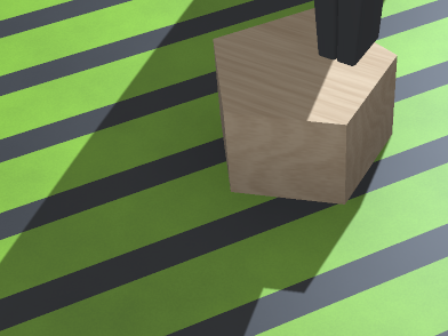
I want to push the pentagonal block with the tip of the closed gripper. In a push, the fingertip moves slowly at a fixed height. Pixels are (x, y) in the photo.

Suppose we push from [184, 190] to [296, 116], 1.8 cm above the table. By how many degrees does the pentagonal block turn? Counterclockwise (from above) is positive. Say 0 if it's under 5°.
0
